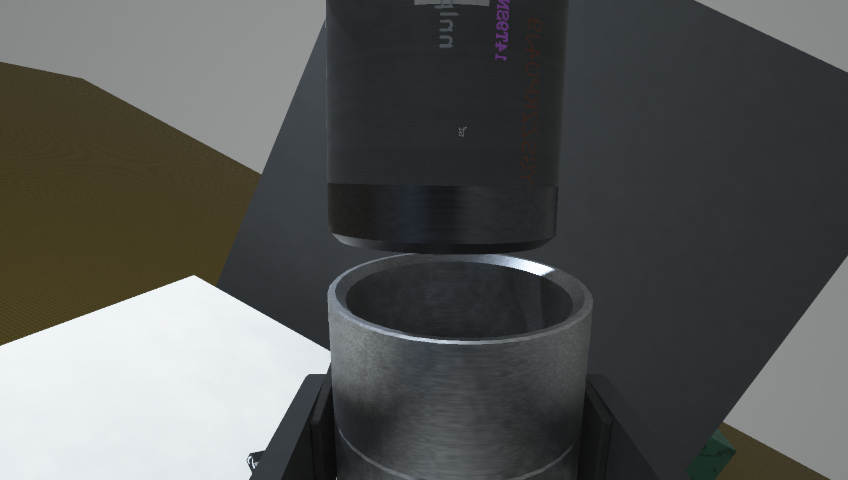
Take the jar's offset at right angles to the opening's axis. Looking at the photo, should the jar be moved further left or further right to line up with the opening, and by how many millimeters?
Further right, 4 mm
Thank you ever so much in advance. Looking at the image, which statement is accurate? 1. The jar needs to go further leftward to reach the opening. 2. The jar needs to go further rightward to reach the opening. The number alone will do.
2
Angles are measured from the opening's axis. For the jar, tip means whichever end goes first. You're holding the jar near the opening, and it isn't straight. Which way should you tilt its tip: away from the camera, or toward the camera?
away
